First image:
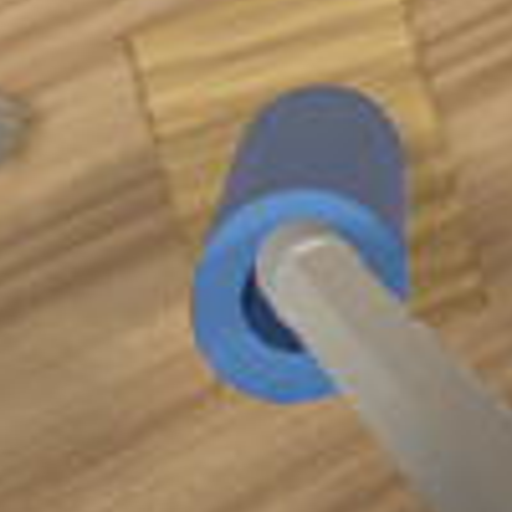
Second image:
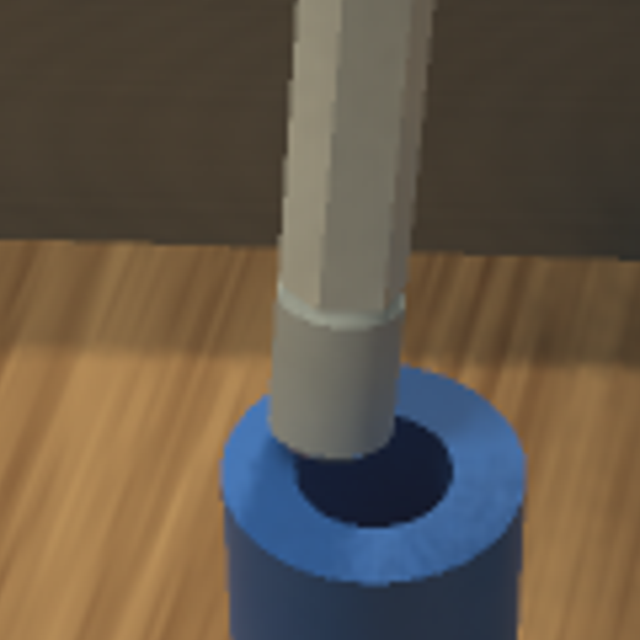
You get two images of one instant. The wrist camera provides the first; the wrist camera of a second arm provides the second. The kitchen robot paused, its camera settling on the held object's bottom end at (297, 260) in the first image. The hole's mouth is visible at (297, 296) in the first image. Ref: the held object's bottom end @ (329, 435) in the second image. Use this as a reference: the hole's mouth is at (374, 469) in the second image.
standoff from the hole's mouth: 1.1 mm
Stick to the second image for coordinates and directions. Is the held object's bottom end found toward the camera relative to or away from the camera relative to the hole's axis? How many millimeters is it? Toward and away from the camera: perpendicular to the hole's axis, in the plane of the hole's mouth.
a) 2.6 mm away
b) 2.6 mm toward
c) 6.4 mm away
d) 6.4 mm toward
a
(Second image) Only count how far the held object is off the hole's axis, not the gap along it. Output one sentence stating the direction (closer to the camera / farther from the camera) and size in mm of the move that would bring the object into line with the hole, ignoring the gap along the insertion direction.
Move it 2.6 mm closer to the camera.
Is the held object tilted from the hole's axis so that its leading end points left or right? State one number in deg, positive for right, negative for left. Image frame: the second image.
-5
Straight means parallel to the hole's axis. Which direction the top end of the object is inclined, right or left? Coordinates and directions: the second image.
It is inclined to the right.
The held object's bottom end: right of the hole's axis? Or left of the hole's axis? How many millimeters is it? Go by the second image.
3.3 mm left
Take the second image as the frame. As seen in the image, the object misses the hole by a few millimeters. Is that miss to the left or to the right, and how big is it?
To the left, 3.3 mm
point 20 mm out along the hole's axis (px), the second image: (373, 271)
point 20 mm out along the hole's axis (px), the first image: (286, 363)
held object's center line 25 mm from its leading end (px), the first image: (346, 314)
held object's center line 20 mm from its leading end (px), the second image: (349, 198)
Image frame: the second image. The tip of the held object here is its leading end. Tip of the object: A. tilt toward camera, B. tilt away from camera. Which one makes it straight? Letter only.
B
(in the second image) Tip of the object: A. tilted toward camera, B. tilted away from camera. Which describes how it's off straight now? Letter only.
A
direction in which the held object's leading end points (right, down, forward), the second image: [-0.12, 0.79, 0.60]
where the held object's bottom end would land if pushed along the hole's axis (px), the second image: (330, 445)
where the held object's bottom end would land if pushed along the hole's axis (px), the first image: (298, 257)
